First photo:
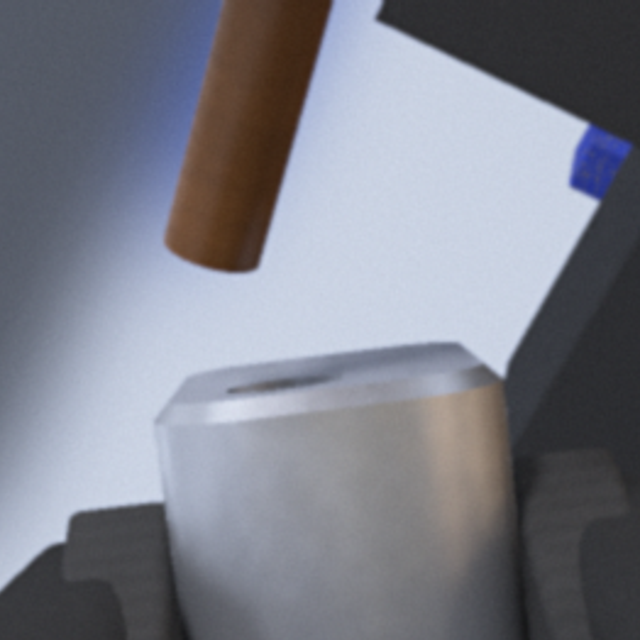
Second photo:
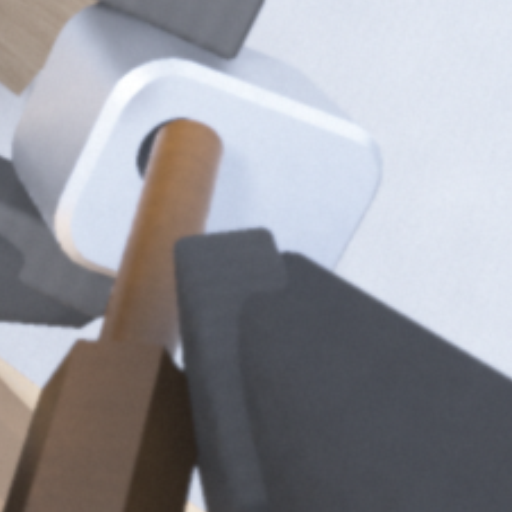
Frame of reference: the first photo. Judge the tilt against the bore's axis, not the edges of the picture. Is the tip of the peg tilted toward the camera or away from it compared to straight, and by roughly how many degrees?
Away from the camera, 21°
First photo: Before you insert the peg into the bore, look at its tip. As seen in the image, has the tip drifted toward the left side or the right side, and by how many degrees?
The left side, 22 degrees
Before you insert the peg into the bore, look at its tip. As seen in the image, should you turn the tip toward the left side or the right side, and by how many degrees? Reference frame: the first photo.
The right side, 22 degrees
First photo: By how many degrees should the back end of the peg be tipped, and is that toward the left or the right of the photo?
22°, toward the left.
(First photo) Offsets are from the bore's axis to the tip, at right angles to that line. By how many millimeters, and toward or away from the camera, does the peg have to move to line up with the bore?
3.0 mm away from the camera.
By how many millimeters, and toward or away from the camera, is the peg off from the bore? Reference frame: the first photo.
3.0 mm toward the camera.
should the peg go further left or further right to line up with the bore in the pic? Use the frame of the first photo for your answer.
further right
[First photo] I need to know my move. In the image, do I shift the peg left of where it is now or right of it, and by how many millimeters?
Right of it, 3.0 mm
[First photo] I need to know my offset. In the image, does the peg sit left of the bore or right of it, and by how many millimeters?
Left of it, 3.0 mm
